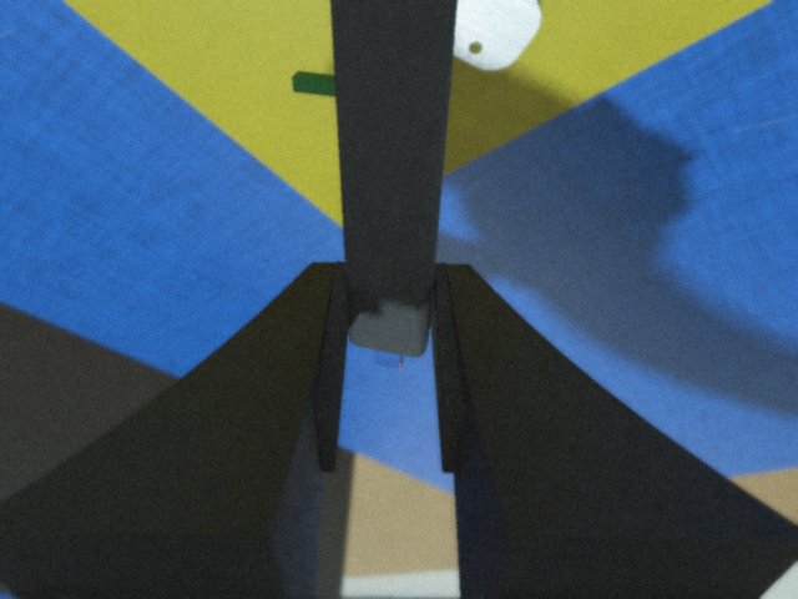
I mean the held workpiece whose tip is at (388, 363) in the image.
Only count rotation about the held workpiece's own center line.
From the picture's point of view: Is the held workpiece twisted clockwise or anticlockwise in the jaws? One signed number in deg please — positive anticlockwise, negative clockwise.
-14
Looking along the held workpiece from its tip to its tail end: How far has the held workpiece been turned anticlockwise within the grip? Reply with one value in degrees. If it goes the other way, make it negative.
+14
